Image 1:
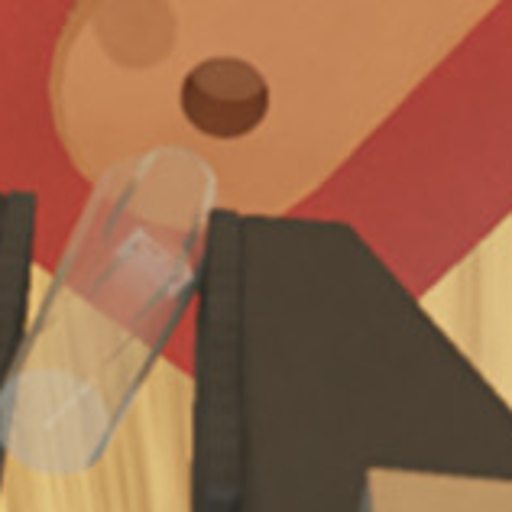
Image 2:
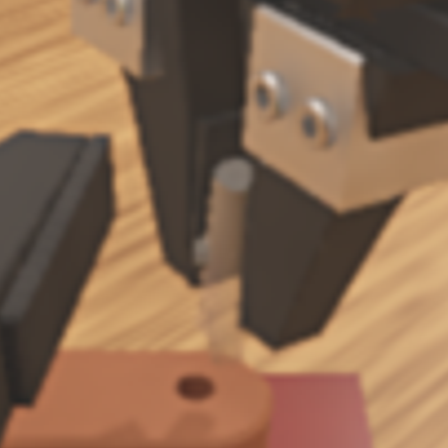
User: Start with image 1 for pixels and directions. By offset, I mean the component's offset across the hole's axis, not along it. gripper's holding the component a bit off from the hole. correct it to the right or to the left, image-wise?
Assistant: to the right
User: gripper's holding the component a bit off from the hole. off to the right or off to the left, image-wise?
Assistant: to the left
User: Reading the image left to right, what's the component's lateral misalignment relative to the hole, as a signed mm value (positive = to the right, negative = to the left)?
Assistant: -1.9 mm
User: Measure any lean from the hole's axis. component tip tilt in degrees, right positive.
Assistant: 5
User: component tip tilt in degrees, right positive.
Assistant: 5
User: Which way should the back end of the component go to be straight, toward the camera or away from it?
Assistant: Away from the camera, by 4°.
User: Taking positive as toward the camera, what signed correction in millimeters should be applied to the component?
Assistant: +3.5 mm
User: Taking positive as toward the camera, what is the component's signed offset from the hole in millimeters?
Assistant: -3.5 mm
